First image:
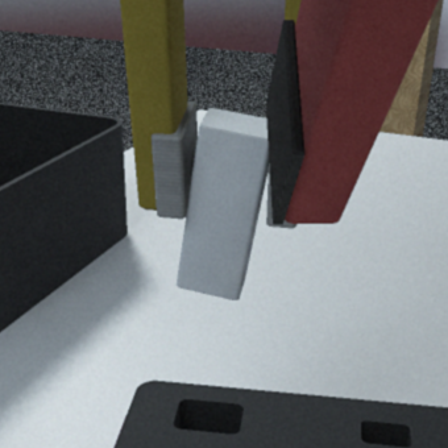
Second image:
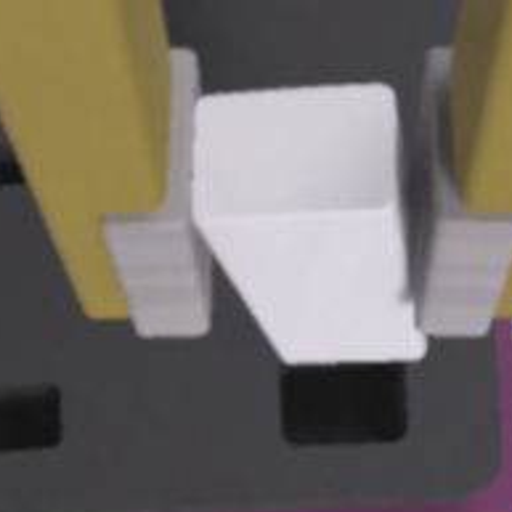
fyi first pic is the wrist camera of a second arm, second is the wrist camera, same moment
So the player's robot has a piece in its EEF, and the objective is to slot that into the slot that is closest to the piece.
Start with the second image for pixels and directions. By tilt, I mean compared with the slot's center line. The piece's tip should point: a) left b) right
a

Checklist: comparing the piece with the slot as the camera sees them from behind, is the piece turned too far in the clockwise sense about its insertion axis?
Yes

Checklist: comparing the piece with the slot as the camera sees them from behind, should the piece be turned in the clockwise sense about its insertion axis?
No

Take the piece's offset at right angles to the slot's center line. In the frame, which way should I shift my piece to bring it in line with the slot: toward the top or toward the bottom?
bottom

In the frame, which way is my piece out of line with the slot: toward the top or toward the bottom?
top

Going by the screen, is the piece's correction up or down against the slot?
The correction is down on the screen.

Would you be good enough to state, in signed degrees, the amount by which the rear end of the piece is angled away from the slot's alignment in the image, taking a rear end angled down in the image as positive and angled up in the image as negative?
-4°
